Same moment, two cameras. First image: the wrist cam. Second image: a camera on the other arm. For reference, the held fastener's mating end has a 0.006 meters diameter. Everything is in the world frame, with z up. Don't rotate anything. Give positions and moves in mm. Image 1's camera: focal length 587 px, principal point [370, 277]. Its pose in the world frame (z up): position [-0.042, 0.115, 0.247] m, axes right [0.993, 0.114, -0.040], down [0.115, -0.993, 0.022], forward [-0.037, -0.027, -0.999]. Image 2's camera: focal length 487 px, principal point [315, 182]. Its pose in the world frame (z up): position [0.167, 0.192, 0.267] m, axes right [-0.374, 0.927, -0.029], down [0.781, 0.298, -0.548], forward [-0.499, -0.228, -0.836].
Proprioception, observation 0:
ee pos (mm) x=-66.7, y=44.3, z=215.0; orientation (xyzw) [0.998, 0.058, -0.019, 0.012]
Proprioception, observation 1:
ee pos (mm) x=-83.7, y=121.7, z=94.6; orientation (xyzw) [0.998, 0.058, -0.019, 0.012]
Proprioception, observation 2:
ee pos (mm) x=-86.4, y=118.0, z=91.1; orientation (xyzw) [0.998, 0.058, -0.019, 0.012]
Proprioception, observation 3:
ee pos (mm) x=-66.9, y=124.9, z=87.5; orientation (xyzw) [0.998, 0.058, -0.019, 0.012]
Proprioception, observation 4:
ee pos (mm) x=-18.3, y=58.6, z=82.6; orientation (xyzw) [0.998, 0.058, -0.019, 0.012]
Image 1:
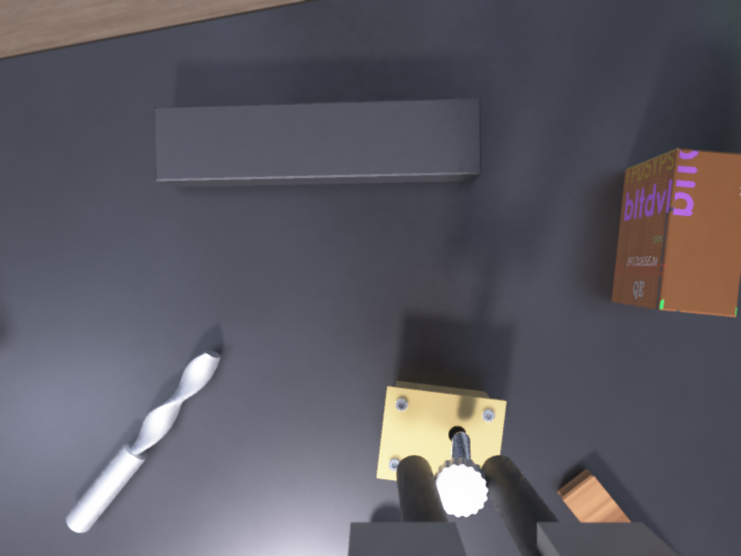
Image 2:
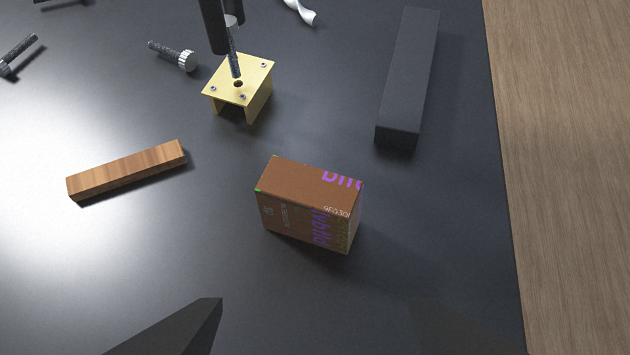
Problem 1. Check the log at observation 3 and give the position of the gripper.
x=-66.9, y=124.9, z=87.5
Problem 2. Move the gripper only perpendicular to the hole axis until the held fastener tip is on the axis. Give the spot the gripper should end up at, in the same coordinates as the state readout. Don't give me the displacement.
x=-18.8, y=58.2, z=82.6
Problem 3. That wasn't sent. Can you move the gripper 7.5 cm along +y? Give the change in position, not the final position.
x=0.0, y=75.0, z=0.0
